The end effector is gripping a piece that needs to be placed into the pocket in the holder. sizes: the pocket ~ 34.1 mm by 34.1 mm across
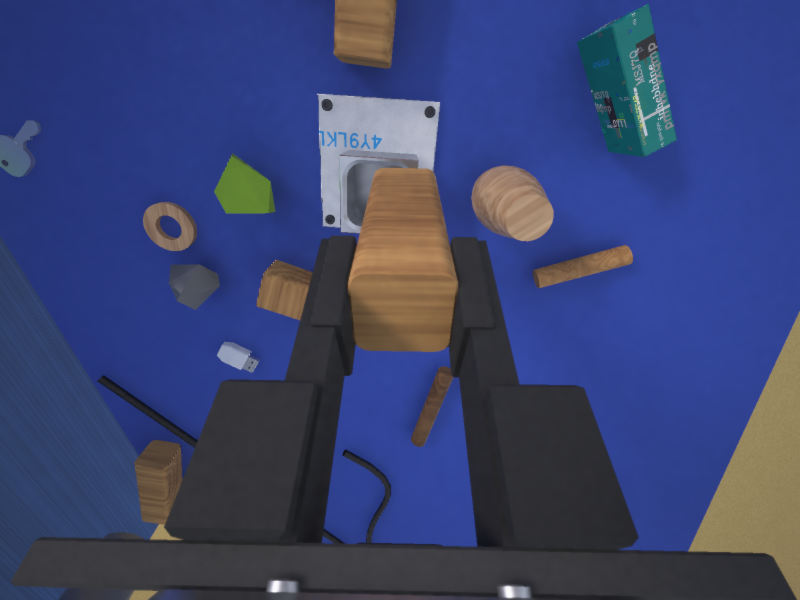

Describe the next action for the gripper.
Swing the piece's rear end 10 degrees up in the image, pivoting on its tip. Roll it 3 degrees clockwise, as seen from its rear end. Shift the piece 14.5 mm left and 5.1 mm down in the image. Then slide it straight in.

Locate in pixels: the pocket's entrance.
[377, 198]

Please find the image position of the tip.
[404, 198]

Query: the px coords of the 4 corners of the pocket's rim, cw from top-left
[346, 162], [411, 167], [406, 230], [346, 226]

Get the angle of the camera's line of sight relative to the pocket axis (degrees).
12

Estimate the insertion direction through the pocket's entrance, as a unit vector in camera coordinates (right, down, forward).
[0.02, -0.44, 0.90]

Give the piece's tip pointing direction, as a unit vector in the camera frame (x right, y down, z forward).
[0.02, -0.59, 0.81]

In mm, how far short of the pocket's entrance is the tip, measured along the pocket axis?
Hard to tell from nearly end-on: roughly 22 to 42 mm. A side view would help.

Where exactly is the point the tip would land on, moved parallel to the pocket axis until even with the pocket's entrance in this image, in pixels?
[404, 188]

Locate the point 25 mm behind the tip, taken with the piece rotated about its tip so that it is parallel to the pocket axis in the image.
[404, 210]
